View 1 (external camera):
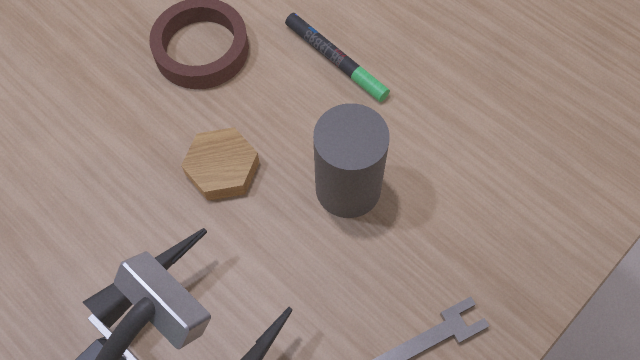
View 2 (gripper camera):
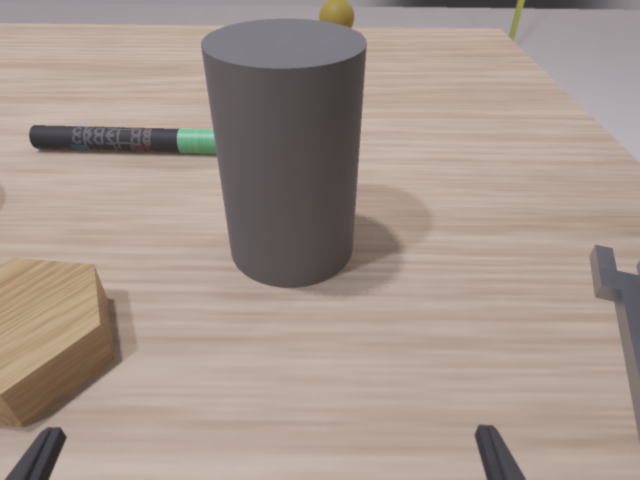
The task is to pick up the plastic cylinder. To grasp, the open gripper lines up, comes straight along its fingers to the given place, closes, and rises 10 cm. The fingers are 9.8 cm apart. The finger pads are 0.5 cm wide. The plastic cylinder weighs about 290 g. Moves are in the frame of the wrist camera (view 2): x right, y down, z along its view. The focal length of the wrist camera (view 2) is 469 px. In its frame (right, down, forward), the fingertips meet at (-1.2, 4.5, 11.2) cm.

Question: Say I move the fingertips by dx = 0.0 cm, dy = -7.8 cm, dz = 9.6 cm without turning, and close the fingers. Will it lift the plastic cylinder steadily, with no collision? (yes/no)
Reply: yes
